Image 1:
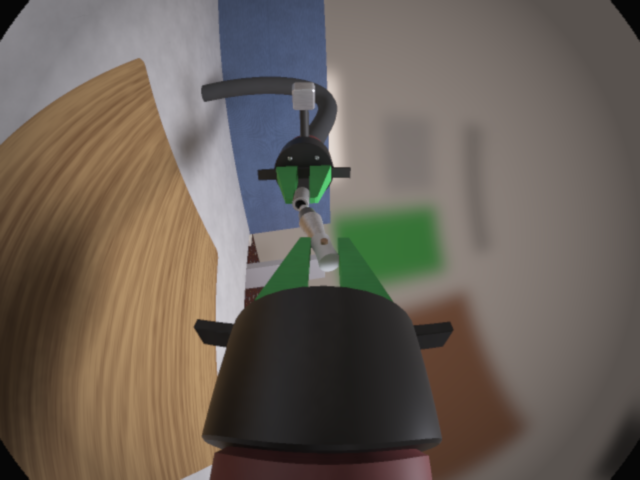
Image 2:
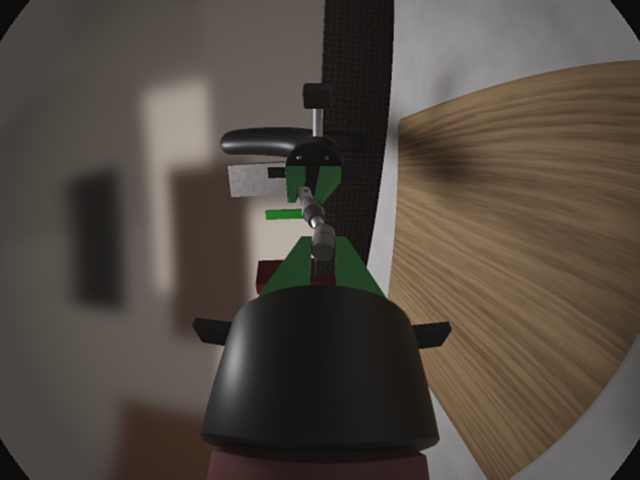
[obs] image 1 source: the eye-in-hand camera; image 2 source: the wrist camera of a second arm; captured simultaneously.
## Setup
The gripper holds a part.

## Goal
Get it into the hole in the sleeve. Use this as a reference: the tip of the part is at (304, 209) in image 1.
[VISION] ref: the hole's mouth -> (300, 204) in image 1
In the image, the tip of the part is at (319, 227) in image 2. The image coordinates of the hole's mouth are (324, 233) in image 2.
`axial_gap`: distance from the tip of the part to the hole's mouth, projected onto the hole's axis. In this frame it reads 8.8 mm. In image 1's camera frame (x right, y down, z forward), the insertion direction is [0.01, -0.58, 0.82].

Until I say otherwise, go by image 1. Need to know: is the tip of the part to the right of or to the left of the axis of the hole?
right
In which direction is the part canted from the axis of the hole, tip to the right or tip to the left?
left
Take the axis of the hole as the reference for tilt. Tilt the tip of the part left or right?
Right
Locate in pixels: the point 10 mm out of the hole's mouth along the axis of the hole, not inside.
(299, 209)
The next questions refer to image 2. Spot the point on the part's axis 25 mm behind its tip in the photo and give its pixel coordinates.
(313, 213)
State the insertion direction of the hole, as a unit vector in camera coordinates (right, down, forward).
[-0.06, 0.54, -0.84]
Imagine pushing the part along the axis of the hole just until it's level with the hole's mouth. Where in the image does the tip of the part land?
(318, 233)
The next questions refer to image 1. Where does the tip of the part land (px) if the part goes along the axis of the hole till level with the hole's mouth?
(304, 204)
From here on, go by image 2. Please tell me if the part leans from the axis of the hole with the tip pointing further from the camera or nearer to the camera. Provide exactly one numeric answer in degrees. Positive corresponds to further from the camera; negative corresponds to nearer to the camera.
-2
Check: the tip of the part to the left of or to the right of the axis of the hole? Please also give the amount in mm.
left, 4.1 mm
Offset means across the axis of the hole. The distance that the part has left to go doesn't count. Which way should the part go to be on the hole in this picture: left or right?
right
